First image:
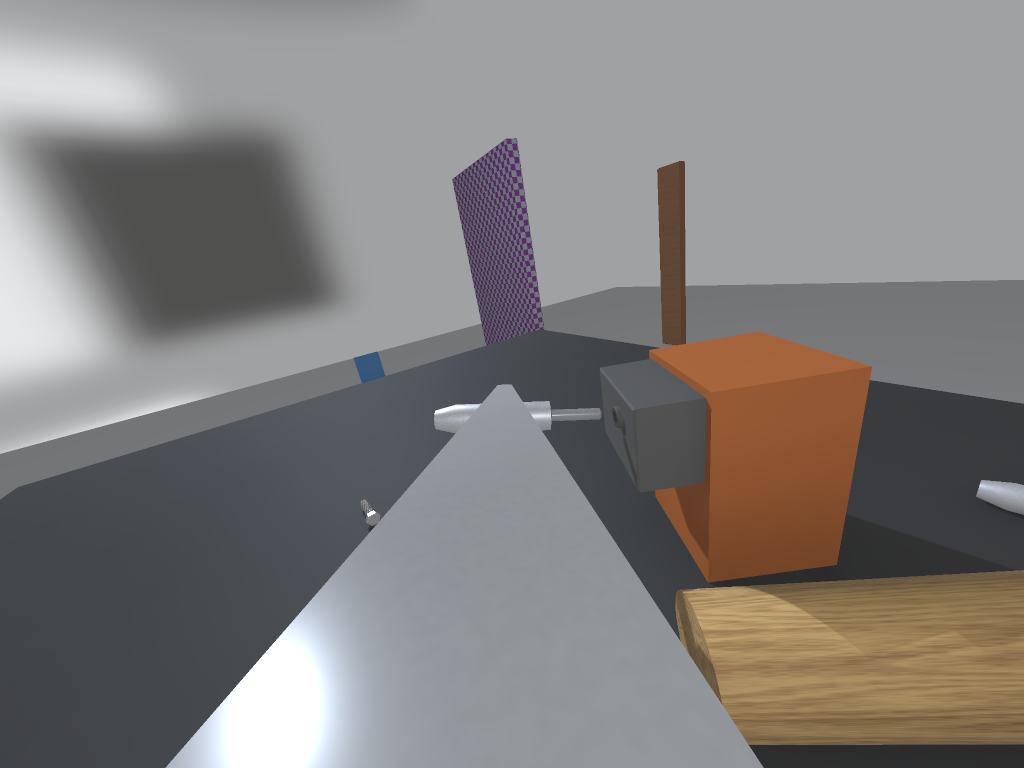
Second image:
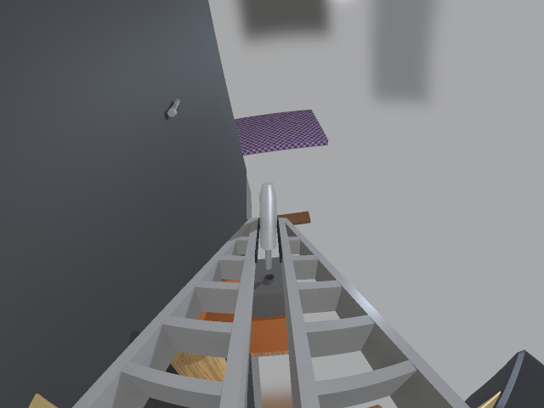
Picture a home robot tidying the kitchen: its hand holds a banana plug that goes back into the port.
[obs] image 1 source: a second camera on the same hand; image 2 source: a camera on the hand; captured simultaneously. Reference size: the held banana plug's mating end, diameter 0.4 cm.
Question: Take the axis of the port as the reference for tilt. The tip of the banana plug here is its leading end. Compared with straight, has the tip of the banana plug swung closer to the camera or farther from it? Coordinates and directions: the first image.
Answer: farther
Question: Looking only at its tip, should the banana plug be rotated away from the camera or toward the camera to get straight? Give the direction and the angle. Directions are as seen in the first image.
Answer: Toward the camera, 4°
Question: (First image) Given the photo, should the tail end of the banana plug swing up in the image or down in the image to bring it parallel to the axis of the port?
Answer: down
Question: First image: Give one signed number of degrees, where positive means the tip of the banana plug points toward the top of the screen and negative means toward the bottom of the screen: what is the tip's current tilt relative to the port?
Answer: -7
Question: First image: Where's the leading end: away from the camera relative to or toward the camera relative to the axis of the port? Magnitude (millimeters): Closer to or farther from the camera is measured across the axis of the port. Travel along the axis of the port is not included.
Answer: 4.2 mm away
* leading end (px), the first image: x=600, y=413
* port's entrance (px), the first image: x=615, y=417
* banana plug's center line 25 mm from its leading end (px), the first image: x=529, y=416
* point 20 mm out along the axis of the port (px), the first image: x=556, y=426
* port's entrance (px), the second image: x=269, y=277
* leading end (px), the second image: x=268, y=268
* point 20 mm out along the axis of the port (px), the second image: x=264, y=252
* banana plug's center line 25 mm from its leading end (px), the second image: x=268, y=235
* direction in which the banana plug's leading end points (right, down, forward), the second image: [-0.01, 0.94, 0.34]
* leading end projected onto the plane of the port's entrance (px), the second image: x=269, y=272
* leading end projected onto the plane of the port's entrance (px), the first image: x=611, y=411
